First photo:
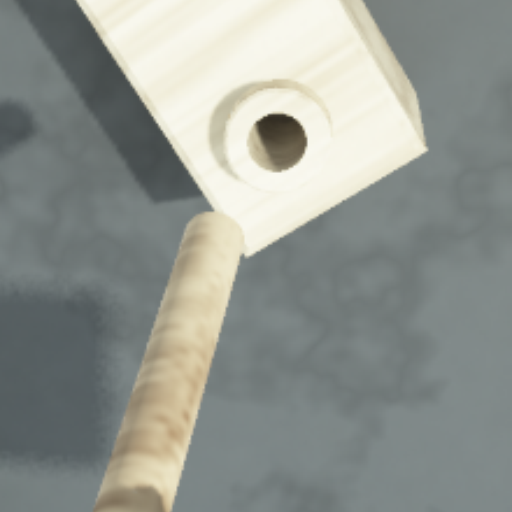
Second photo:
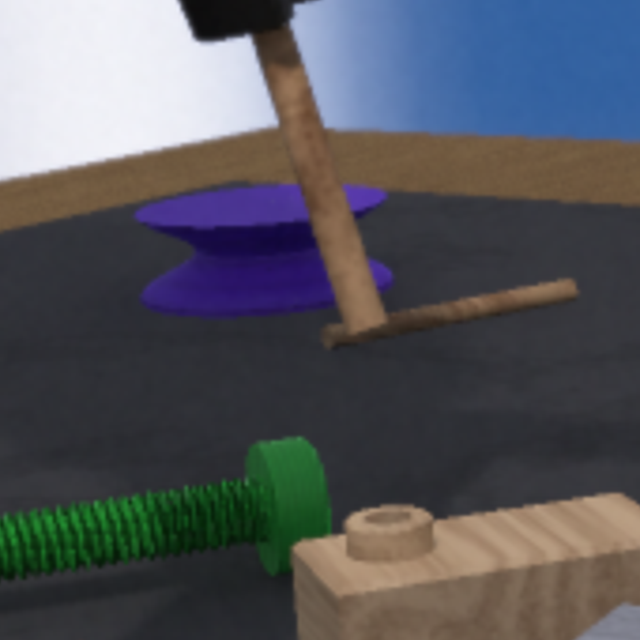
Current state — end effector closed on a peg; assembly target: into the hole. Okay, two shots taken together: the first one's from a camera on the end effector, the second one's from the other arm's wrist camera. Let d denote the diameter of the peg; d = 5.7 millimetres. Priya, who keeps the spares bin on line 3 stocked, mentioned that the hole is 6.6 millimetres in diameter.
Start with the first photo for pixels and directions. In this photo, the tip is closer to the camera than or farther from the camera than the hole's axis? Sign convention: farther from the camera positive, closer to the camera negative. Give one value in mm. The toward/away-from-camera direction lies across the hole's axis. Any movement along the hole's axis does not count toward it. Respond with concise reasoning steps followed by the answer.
The first photo: tip at [214, 236], hole at [276, 142]
The second photo: tip at [367, 328], hole at [388, 517]
Let g be the gap along the axis, d the offset away from the first photo's camera, and s the offset to the right in the first photo
s ≈ -4.0 mm
In the first photo it looks 9.5 mm out along the axis: 0.26 g + 0.96 d + 0.05 s = 9.5
In the second photo it looks 25.4 mm out along the axis: 0.96 g + 0.14 d - 0.24 s = 25.4
Solving: g = 25.0 mm, d = 3.3 mm
Answer: 3.3
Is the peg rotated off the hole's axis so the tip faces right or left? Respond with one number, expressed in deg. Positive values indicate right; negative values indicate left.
2
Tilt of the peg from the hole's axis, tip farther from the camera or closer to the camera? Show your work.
If it were straight, the peg would be seen about 19° from end-on
It's seen about 36° from end-on
Its tail end leans 36 - 19 = 17° farther from the camera, so its tip points closer to the camera
Answer: Closer
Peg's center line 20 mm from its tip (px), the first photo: [173, 372]
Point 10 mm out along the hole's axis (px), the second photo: [382, 445]
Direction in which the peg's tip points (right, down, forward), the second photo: [0.31, 0.95, 0.04]
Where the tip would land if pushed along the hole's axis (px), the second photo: [380, 507]
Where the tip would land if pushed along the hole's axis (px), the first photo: [234, 163]
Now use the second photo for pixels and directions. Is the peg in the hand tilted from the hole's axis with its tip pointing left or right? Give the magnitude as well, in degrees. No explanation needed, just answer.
14 degrees right
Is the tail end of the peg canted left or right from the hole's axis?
Left
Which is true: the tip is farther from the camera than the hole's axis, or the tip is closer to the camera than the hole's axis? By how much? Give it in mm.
5.1 mm farther
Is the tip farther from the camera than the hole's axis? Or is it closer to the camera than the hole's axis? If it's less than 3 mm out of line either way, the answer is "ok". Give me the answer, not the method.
Farther
